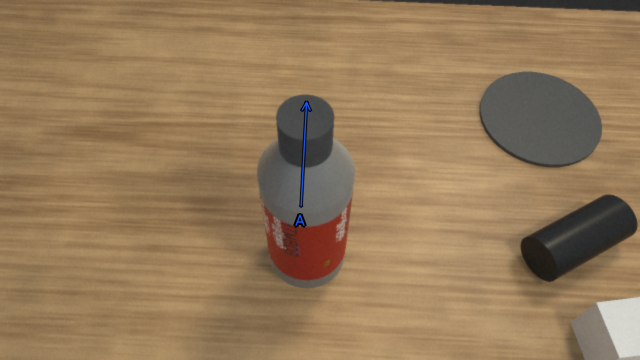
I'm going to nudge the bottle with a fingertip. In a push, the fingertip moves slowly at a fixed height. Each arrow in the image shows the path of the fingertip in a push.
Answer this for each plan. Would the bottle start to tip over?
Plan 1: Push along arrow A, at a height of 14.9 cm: Yes.
